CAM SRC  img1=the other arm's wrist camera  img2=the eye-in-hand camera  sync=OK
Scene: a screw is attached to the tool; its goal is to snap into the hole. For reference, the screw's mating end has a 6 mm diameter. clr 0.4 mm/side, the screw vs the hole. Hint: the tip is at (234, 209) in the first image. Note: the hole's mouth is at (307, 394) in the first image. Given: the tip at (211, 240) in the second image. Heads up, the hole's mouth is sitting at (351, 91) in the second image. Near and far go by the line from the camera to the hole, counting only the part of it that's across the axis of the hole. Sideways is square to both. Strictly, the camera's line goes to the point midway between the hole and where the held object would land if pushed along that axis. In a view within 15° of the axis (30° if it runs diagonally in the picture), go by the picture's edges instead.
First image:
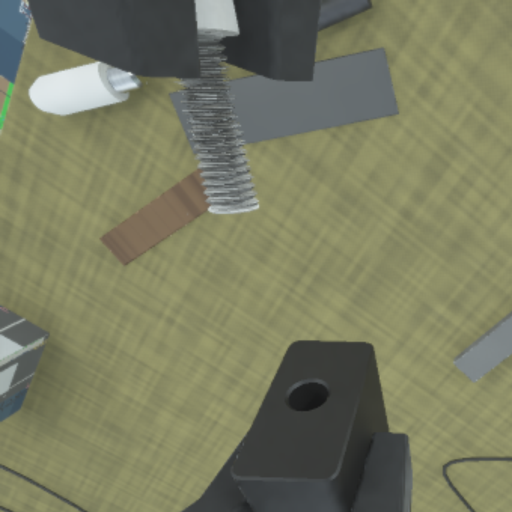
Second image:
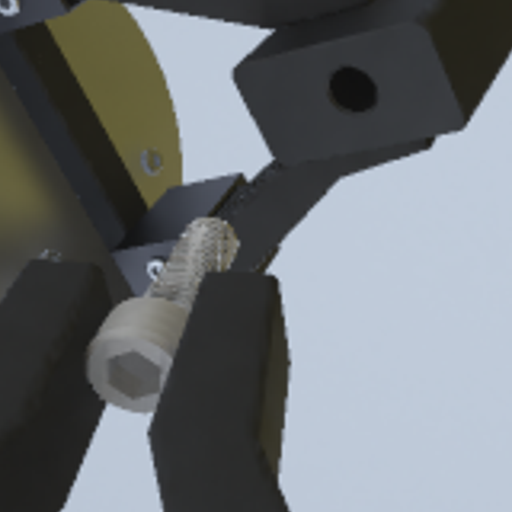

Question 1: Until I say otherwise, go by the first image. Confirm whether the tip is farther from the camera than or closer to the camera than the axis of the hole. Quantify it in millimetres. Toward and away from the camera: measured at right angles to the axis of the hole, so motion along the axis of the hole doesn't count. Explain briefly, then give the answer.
The first image: tip at (234, 209), hole at (307, 394)
The second image: tip at (211, 240), hole at (351, 91)
Let g be the gap along the axis, d the offset away from the first image's camera, and s the offset to the right in the first image
s ≈ -1.1 mm
In the first image it looks 24.7 mm out along the axis: 0.72 g + 0.7 d + 0.01 s = 24.7
In the second image it looks 22.0 mm out along the axis: 0.6 g - 0.8 d + 0.03 s = 22.0
Solving: g = 35.3 mm, d = -1.0 mm
Final answer: 1.0 mm closer
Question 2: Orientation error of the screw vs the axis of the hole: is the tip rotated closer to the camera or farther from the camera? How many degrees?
14° closer
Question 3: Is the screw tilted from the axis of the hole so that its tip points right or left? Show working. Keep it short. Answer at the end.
Tip at (234, 209)
10 mm back along its center line: (213, 119)
If it were straight, that would be at (204, 124)
The difference has a component of 9.8 px right
At about 9.63 px/mm, that's 9.8 / 9.63 = 1.0 mm
Its rear end leans asin(1.0 / 10) = 6° that way, so its tip points left
Final answer: Left
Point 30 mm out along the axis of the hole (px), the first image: (256, 241)
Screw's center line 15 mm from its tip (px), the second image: (166, 318)
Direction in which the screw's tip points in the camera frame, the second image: [0.03, -0.41, 0.91]
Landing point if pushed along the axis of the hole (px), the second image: (341, 89)
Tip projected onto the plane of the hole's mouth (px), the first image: (302, 400)
